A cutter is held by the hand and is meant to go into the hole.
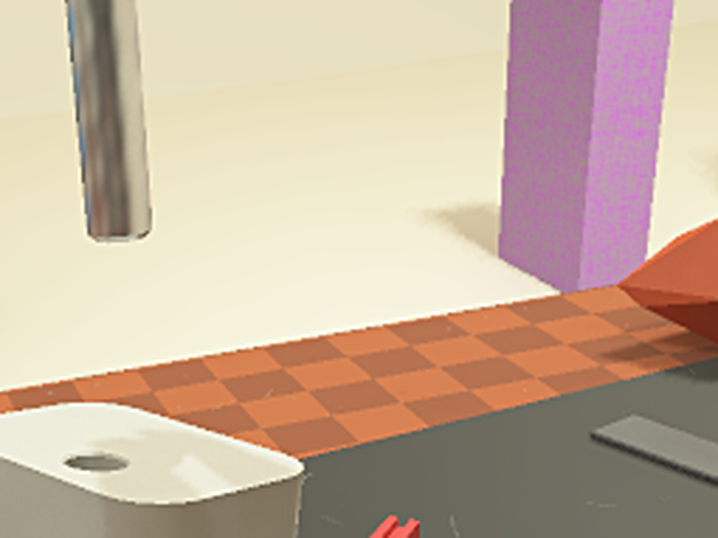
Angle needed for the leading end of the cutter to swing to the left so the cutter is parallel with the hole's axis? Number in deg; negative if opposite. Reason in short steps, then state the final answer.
Leading end at (120, 237)
30 mm back along its center line: (104, 41)
If it were straight, that would be at (129, 40)
The difference has a component of 25.1 px to the left
At about 6.34 px/mm, that's 25.1 / 6.34 = 4.0 mm
Its rear end leans asin(4.0 / 30) = 8° that way, so its leading end points to the right
=> +8
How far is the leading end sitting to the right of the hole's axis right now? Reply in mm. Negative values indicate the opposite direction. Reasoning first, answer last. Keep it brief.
Leading end at (120, 237), hole at (95, 461)
Gap along the axis ≈ 41.3 mm
Pushed straight in, it lands at (109, 476)
Its miss has a component of 14.7 px to the right
Scale that way ≈ 5.47 px/mm
Offset = 14.7 / 5.47 = 2.7 mm
=> +2.7
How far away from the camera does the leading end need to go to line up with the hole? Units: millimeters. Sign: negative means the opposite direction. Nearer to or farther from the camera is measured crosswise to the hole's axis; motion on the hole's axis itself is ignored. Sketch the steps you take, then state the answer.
Leading end at (120, 237), hole at (95, 461)
Gap along the axis ≈ 41.3 mm
Pushed straight in, it lands at (109, 476)
Its miss has a component of 14.1 px nearer to the camera
Scale that way ≈ 1.54 px/mm
Offset = 14.1 / 1.54 = 9.2 mm
=> +9.2
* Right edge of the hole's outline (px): (127, 463)
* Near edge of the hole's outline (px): (95, 470)
